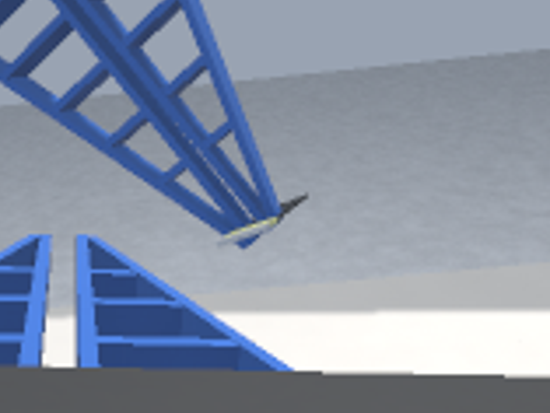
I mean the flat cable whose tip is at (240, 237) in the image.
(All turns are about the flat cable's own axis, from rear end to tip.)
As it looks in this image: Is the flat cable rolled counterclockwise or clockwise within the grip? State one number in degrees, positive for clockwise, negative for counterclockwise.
+17
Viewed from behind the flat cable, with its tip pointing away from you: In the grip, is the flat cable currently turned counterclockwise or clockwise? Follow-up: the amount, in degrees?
counterclockwise, 17 degrees
